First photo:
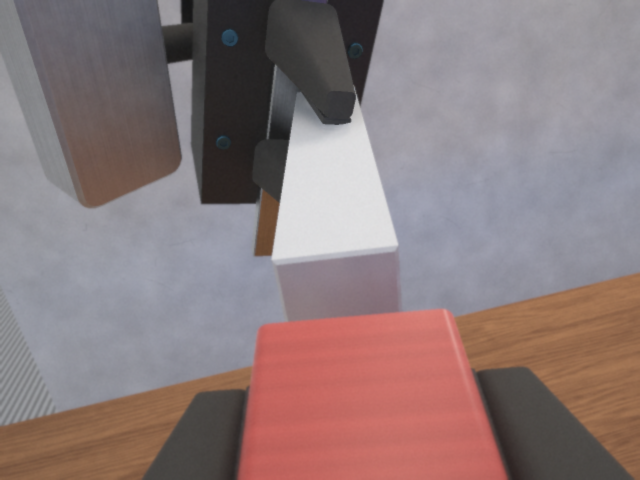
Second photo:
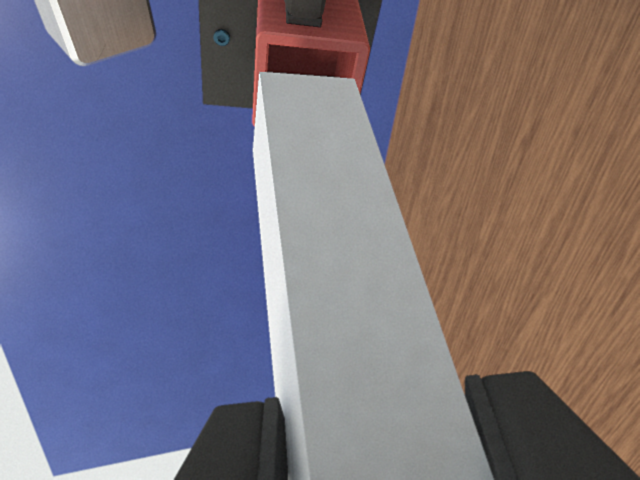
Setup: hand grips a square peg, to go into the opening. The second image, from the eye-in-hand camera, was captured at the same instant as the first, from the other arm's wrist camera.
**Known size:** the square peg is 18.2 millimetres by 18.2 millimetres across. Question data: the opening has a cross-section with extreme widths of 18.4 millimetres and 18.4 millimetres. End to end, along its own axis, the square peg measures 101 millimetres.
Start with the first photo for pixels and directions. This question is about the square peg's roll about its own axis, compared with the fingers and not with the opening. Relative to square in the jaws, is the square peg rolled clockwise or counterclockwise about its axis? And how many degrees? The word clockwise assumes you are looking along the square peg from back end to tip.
Clockwise, 17°
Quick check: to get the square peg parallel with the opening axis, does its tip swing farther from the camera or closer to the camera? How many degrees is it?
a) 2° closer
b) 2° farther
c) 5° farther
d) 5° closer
c
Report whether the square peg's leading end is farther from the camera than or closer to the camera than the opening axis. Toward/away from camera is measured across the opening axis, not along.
Closer
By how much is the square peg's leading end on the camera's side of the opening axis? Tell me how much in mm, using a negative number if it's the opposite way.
+2.2
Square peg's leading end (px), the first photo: x=341, y=305
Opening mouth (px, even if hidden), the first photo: x=359, y=379
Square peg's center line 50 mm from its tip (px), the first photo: x=332, y=176
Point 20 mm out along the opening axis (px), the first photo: x=350, y=282
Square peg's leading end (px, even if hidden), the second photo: x=301, y=114
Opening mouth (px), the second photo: x=308, y=89
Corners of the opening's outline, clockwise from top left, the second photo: x=268, y=45, x=356, y=54, x=341, y=126, x=264, y=120
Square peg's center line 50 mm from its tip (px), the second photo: x=344, y=329
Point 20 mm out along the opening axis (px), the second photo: x=312, y=146
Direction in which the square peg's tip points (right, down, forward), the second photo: [-0.15, -0.76, 0.64]
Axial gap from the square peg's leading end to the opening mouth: 12.2 mm
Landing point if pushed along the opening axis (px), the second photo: x=299, y=81
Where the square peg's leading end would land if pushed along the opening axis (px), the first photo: x=345, y=369
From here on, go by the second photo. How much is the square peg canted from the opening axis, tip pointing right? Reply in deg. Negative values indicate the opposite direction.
-5
